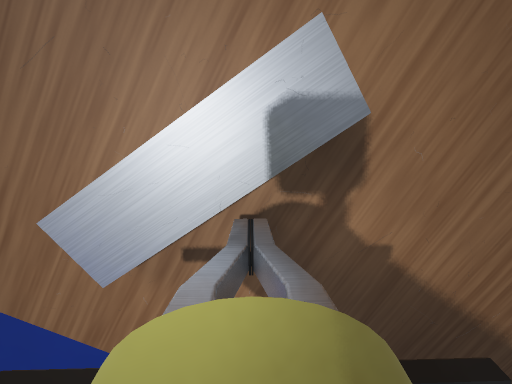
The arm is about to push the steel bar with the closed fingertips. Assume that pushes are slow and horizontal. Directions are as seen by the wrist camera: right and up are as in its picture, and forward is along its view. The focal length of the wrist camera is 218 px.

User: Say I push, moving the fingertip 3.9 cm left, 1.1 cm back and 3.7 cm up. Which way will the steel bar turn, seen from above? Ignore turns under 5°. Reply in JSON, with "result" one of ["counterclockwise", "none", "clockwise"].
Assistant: {"result": "clockwise"}
